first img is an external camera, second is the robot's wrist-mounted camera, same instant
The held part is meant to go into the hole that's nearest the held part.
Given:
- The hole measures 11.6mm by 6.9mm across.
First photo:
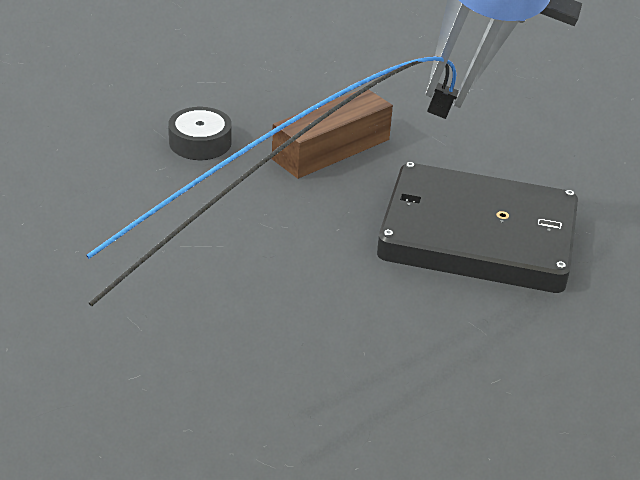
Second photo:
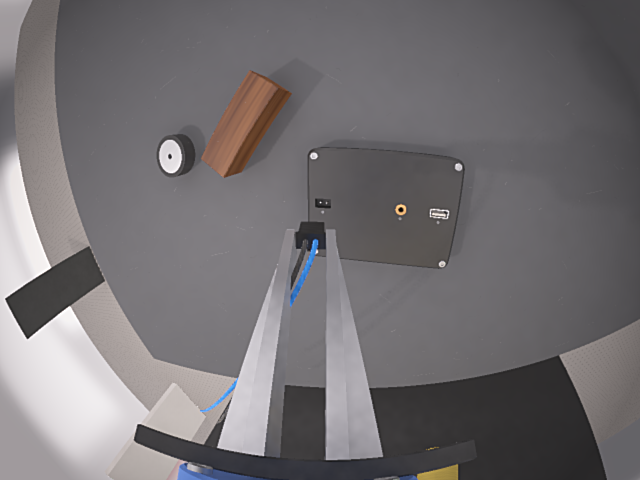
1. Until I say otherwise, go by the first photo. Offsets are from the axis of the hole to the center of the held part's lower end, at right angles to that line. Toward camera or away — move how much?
2.9 mm toward the camera.
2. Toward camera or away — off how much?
2.9 mm away from the camera.
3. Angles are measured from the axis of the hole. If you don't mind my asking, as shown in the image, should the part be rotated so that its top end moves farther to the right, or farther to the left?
Its top end should move 12.9° farther to the left.
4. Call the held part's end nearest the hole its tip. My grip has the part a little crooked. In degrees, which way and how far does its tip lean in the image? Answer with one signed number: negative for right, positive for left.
12.9°
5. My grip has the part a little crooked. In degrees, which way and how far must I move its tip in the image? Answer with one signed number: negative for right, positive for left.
-12.9°
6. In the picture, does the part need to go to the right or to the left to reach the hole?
It needs to go to the left.
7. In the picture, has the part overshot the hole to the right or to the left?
It has overshot to the right.
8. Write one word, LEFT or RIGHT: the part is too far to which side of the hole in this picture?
RIGHT
